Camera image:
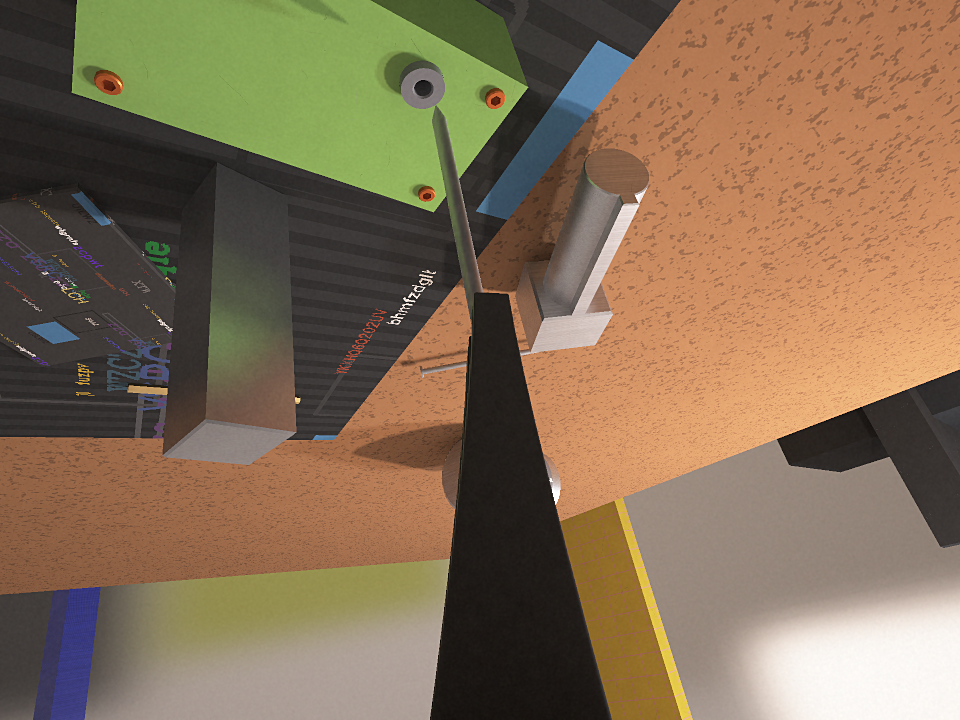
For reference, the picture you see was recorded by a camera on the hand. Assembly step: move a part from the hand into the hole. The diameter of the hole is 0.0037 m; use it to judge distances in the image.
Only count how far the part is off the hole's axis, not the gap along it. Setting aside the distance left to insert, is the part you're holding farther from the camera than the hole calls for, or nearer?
Nearer

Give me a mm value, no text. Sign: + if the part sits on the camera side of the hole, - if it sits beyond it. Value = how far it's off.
2.5

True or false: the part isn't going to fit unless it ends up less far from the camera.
False

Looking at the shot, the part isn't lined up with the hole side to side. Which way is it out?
Right
